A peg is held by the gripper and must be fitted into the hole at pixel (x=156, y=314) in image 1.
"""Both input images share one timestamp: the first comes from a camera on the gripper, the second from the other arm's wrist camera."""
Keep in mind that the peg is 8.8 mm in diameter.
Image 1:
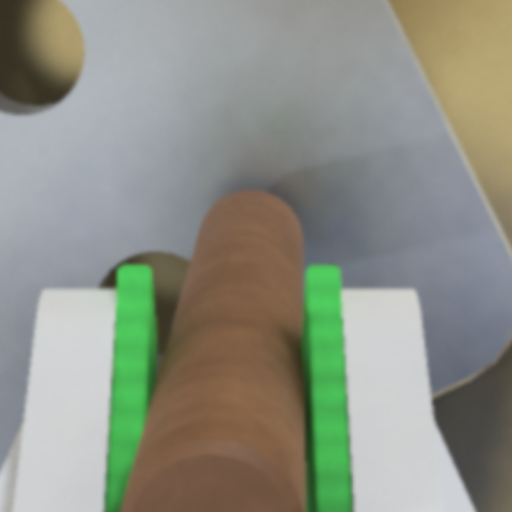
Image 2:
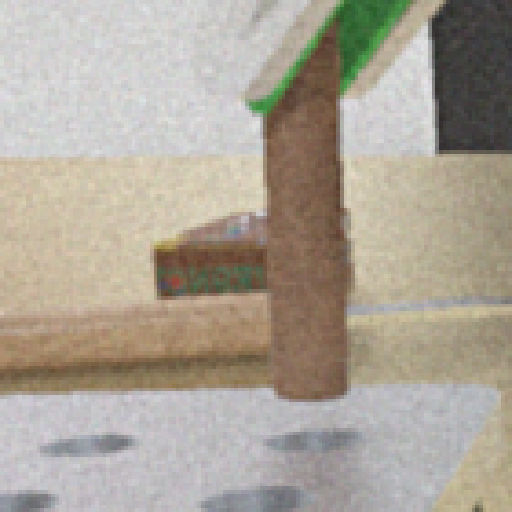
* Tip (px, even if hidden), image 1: (250, 239)
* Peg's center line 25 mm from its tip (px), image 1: (238, 329)
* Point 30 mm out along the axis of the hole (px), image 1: (103, 432)
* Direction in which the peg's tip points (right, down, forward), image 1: [0.04, -0.14, 0.99]
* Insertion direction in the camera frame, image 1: [0.06, -0.11, 0.99]
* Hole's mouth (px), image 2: (316, 440)
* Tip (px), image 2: (311, 395)
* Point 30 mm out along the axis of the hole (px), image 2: (295, 159)
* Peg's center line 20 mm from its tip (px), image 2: (305, 217)
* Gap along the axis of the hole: 2.7 mm
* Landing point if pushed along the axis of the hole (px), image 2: (313, 419)
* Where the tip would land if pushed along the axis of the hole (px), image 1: (252, 233)
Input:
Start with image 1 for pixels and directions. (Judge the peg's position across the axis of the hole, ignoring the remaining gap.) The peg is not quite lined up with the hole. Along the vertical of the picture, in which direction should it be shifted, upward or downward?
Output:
Downward
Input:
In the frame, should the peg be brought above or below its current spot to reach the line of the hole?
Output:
Below
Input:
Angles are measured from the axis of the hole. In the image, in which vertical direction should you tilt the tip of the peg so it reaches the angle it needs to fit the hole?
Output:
Down
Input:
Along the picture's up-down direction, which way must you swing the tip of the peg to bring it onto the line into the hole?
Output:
Downward
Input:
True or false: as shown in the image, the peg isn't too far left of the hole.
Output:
True
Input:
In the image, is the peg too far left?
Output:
No
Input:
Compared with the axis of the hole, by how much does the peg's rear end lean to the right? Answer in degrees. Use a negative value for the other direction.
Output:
1
